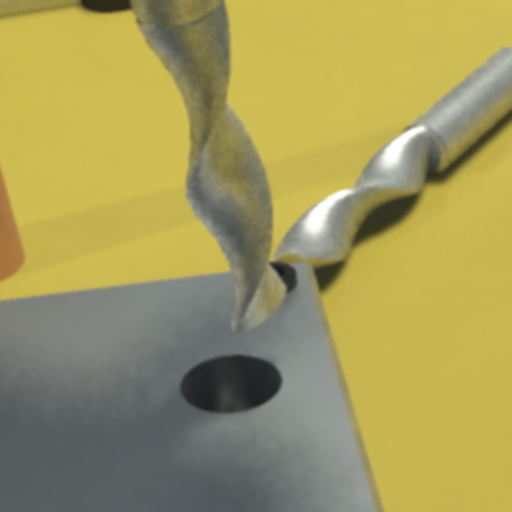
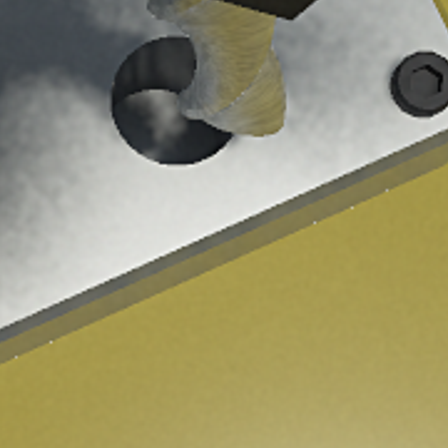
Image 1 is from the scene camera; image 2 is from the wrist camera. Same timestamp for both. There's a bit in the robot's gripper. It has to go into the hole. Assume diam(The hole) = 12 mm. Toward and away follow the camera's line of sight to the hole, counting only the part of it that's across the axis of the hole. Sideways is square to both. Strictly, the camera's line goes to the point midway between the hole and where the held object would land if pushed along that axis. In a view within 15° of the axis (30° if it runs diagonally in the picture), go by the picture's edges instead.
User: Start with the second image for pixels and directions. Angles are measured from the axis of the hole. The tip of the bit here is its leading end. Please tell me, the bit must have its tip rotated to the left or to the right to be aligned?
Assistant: To the left.
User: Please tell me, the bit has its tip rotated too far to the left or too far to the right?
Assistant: Too far to the right.
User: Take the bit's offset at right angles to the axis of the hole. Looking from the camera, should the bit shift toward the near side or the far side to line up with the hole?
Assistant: Far side
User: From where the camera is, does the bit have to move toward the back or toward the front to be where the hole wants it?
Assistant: back
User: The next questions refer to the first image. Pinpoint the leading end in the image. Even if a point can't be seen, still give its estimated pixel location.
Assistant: (258, 307)
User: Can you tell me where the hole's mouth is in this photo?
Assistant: (231, 383)
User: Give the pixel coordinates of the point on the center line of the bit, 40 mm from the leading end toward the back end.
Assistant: (181, 15)
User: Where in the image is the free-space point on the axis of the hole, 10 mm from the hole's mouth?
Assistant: (223, 311)
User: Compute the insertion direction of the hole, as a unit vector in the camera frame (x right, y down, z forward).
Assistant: [0.03, 0.80, 0.60]
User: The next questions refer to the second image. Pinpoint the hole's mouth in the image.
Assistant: (176, 100)
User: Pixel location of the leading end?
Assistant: (232, 108)
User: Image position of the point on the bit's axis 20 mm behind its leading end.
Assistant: (217, 27)
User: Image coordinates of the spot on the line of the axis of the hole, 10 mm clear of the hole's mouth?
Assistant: (189, 70)
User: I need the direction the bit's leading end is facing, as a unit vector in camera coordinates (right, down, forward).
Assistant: [0.19, 0.18, 0.97]
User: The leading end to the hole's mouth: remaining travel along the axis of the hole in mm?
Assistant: 8.5 mm
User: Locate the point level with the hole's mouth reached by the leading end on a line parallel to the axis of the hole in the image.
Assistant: (219, 132)
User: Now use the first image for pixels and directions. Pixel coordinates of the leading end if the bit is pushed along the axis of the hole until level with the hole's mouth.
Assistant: (264, 367)
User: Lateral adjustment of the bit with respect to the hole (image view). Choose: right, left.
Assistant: Left
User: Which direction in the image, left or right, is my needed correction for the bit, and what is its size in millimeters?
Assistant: Left, 4.1 mm
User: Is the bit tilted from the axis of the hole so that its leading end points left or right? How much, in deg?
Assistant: Right, 7.1°
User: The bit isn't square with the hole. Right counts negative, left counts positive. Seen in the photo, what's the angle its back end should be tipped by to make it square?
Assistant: -7.1°
